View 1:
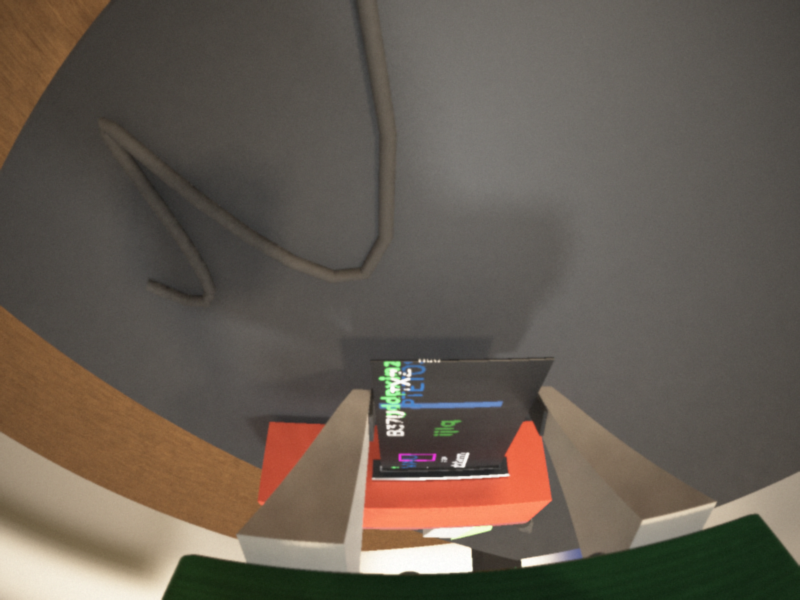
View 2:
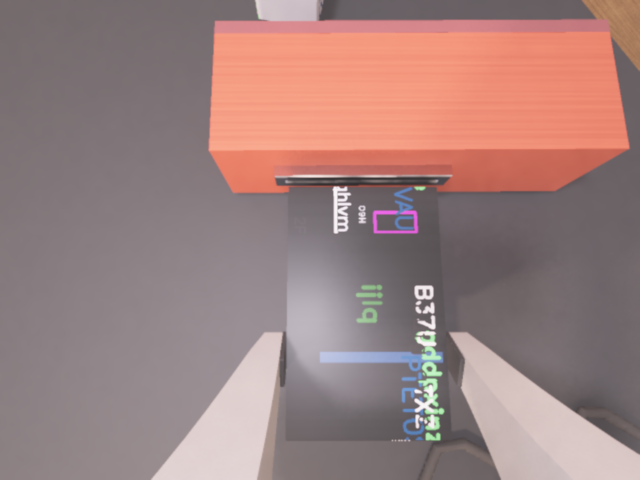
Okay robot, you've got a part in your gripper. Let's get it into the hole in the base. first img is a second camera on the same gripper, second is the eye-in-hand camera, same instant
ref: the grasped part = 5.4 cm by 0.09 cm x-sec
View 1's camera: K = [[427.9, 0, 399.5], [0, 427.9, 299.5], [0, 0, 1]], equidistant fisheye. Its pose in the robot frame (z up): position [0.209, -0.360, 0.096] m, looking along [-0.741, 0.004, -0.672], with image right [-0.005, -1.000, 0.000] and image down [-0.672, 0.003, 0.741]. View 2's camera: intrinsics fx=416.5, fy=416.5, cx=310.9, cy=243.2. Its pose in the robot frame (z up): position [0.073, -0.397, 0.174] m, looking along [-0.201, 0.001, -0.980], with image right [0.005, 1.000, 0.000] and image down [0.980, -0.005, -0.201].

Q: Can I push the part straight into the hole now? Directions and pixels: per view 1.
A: Yes. It's lined up and straight, so push it straight in.
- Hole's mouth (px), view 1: [441, 468]
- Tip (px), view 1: [441, 466]
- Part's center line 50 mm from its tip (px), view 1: [452, 417]
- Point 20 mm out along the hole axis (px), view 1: [444, 452]
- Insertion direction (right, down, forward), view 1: [0.00, 0.67, 0.74]
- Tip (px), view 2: [362, 187]
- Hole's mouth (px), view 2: [361, 181]
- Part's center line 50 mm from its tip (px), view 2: [365, 327]
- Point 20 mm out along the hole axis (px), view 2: [363, 234]
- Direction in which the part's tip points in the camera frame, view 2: [0.00, -0.98, 0.19]
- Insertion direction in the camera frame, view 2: [0.00, -0.98, 0.20]
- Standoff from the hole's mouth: 2.2 mm
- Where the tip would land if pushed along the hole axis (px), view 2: [362, 181]
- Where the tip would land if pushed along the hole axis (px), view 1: [440, 468]
